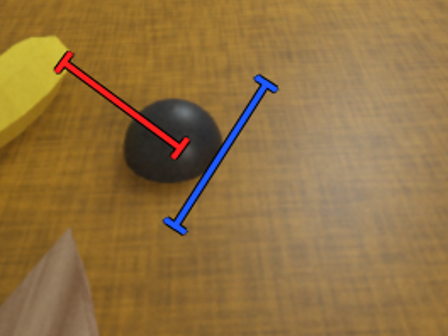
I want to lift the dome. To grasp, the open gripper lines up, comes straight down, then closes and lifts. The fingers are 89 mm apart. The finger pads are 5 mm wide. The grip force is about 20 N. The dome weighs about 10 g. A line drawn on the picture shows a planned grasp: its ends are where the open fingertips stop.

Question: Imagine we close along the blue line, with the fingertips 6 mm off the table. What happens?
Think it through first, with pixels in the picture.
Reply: Open fingertips: [175, 225] and [266, 83]
Way in: clear.
Between the pads: nothing. They close 1 mm to the side of it.
Answer: The fingers miss it, and close on air.
